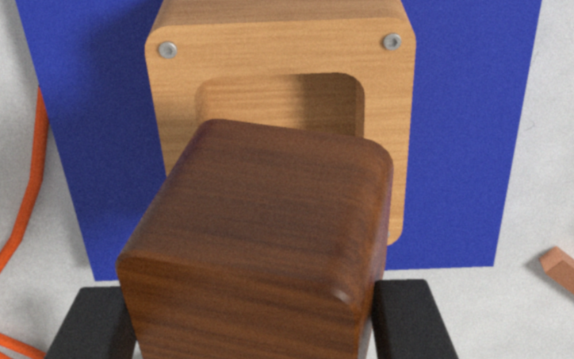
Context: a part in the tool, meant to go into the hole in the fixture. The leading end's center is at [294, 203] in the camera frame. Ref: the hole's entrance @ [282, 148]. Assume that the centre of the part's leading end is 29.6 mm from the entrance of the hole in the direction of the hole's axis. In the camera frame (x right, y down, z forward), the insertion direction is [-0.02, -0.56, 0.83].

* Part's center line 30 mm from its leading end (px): [250, 317]
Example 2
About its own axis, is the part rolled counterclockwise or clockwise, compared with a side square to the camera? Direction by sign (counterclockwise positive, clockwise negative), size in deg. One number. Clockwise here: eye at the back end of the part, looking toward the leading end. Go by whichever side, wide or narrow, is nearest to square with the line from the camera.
+17
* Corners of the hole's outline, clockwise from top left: [190, 77], [365, 71], [361, 209], [209, 215]
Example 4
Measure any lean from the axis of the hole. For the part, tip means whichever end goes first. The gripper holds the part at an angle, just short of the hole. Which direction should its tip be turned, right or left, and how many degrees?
Left, 16 degrees
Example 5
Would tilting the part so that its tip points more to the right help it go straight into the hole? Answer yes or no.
no
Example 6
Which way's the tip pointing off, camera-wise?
Toward the camera.
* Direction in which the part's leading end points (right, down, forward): [0.25, -0.63, 0.74]
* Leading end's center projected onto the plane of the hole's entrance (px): [292, 129]
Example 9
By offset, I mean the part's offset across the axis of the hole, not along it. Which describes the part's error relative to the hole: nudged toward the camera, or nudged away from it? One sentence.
It's nudged toward the camera.
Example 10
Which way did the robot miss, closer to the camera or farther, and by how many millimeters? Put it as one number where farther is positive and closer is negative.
-5 mm
